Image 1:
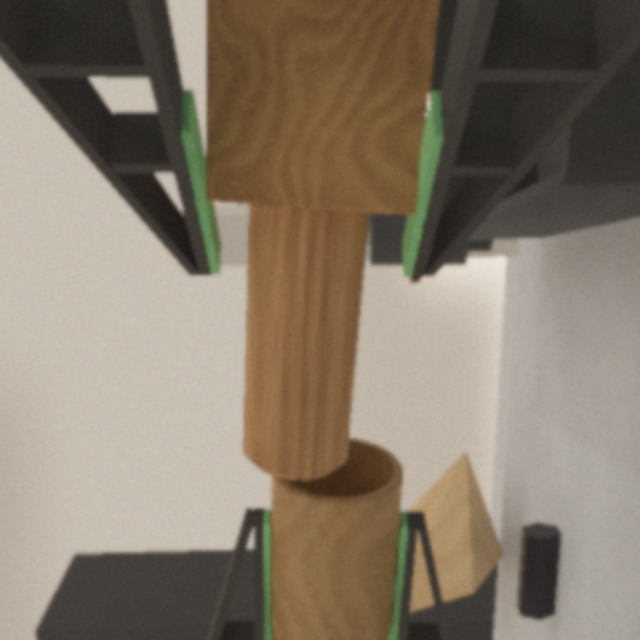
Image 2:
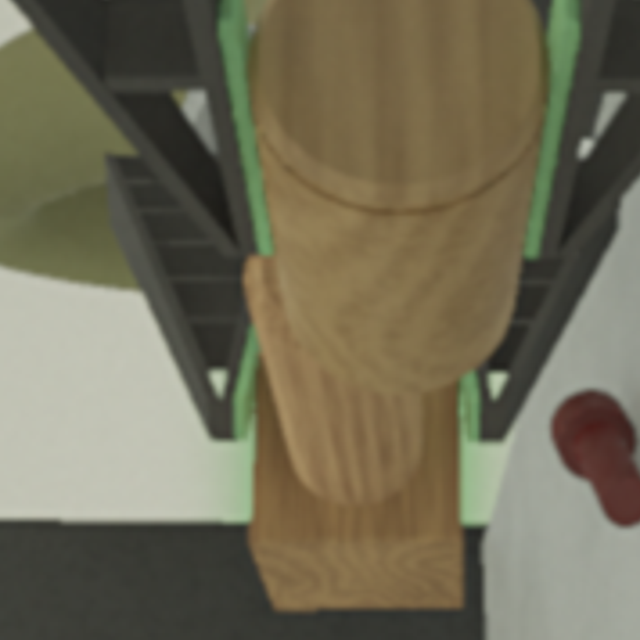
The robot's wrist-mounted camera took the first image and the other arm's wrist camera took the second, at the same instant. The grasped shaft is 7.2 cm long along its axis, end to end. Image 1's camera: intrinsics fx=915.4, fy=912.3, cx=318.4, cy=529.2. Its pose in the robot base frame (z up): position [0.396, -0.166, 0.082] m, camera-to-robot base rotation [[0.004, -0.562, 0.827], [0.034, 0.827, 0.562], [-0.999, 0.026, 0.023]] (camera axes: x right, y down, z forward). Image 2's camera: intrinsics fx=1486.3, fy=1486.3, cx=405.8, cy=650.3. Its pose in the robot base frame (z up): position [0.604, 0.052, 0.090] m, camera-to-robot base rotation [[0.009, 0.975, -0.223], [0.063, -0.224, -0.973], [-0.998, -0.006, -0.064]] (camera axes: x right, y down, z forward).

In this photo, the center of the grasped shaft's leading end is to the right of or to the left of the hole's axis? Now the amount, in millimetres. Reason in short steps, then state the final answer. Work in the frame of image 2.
Tip at [327, 266], hole at [398, 287]
Gap along the axis ≈ 3.3 mm
Pushed straight in, it lands at [325, 250]
Its miss has a component of 71.1 px left
Scale that way ≈ 9.93 px/mm
Offset = 71.1 / 9.93 = 7.2 mm
So: 7.2 mm left

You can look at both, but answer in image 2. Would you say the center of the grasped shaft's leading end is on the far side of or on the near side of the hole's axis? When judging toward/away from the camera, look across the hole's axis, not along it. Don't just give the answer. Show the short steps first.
Image 2: tip at [327, 266], hole at [398, 287]
Image 1: tip at [294, 461], hole at [337, 466]
Let g be the gap along the axis, d the offset away from image 2's camera, and s the offset to the right in image 2
s ≈ -7.2 mm
In image 2 it looks -2.1 mm out along the axis: 0.45 g - 0.89 d - 0.05 s = -2.1
In image 1 it looks 0.6 mm out along the axis: 0.86 g - 0.5 d - 0.01 s = 0.6
Solving: g = 3.1 mm, d = 4.4 mm
So: far side

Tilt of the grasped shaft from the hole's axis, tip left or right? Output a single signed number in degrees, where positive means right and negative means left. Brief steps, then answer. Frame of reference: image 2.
Tip at [327, 266]
50 mm back along its center line: [359, 461]
If it were straight, that would be at [344, 441]
The difference has a component of 14.6 px right
At about 7.37 px/mm, that's 14.6 / 7.37 = 2.0 mm
Its tail end leans asin(2.0 / 50) = 2° that way, so its tip points left
So: -2

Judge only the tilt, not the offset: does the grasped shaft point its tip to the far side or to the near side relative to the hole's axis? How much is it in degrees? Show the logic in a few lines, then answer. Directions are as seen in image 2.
Tip at [327, 266]
50 mm back along its center line: [359, 461]
If it were straight, that would be at [344, 441]
The difference has a component of 21.5 px to the near side
At about 6.96 px/mm, that's 21.5 / 6.96 = 3.1 mm
Its tail end leans asin(3.1 / 50) = 4° that way, so its tip points to the far side
So: 4° to the far side
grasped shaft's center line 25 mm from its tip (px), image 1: [303, 317]
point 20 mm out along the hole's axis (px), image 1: [341, 360]
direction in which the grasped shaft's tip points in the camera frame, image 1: [-0.07, 0.86, 0.51]
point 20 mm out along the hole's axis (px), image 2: [398, 369]
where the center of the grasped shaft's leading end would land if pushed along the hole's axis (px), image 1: [294, 478]

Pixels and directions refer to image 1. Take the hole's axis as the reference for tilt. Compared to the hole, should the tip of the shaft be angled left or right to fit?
Right.

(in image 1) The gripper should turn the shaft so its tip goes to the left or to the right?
So the tip goes to the right.

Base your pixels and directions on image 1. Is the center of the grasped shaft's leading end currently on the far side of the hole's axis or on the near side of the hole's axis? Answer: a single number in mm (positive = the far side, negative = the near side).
-4.2
